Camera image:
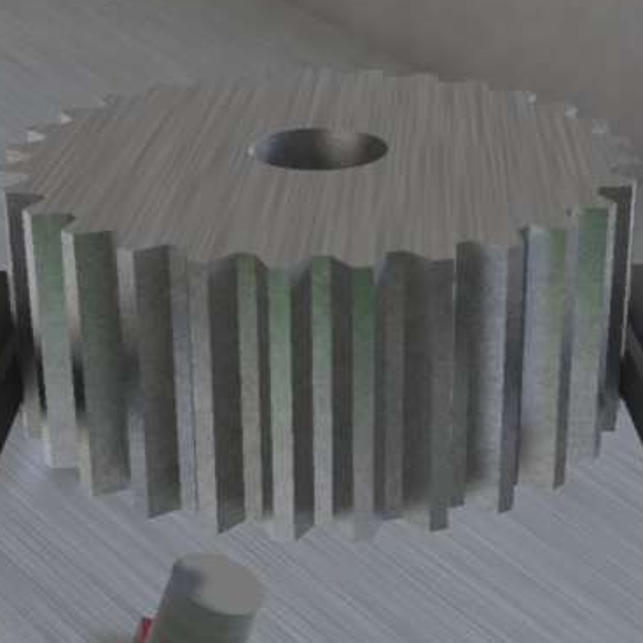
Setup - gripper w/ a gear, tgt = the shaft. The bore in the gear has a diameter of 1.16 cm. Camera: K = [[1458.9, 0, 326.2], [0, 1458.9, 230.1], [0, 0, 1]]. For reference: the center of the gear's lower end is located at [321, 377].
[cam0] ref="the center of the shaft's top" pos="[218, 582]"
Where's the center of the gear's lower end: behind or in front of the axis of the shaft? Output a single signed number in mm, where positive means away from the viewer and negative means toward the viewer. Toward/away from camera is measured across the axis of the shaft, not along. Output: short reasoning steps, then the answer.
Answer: Leading end at [321, 377], shaft at [218, 582]
Gap along the axis ≈ 21.9 mm
Pushed straight on, it lands at [244, 579]
Its miss has a component of 12.2 px away from the viewer
Scale that way ≈ 5.99 px/mm
Offset = 12.2 / 5.99 = 2.0 mm
Answer: +2.0

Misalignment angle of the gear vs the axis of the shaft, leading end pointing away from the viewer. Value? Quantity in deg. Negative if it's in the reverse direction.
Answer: +4
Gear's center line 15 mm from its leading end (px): [319, 218]
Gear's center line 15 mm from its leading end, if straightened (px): [379, 226]
